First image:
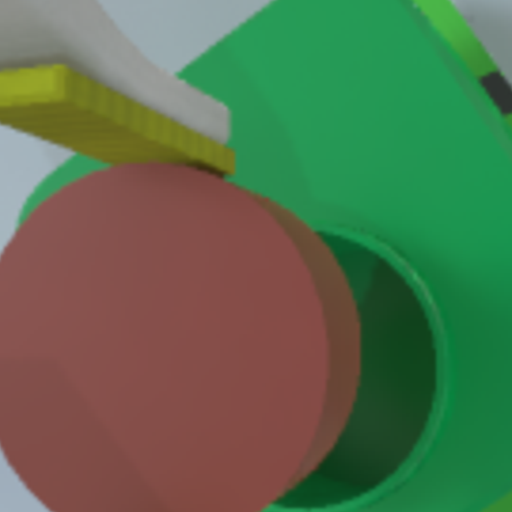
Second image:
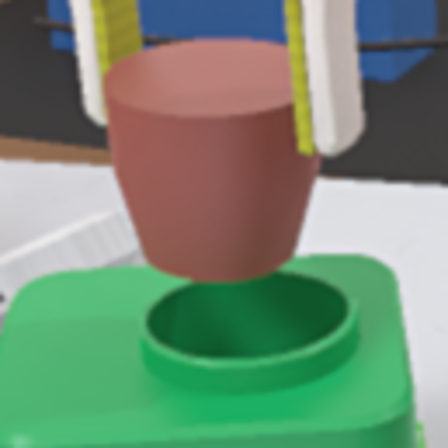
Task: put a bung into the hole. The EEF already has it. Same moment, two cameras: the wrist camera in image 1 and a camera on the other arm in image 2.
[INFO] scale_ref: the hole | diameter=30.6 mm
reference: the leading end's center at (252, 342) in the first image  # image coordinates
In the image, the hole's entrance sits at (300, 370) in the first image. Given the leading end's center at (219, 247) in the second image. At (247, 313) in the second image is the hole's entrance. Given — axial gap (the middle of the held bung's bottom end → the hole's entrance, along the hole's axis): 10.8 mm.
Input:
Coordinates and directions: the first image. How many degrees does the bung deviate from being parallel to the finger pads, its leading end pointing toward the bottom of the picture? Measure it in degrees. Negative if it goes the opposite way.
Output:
-5
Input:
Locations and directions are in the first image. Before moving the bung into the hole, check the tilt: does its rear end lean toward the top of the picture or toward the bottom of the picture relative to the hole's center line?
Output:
Down
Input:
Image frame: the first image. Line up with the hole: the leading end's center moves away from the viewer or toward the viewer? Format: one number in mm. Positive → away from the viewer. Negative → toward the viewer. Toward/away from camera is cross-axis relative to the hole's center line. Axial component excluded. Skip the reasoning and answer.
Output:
-1.6
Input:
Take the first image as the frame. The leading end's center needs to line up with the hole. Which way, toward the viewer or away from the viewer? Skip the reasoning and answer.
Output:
Toward
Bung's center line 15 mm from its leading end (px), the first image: (196, 350)
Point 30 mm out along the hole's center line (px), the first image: (195, 373)
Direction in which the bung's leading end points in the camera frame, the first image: [0.20, -0.08, 0.98]
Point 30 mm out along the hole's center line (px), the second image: (231, 125)
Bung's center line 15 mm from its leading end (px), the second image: (216, 153)
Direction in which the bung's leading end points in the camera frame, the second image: [0.04, 0.94, 0.35]
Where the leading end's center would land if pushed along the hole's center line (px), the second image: (225, 314)
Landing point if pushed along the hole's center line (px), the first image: (286, 343)
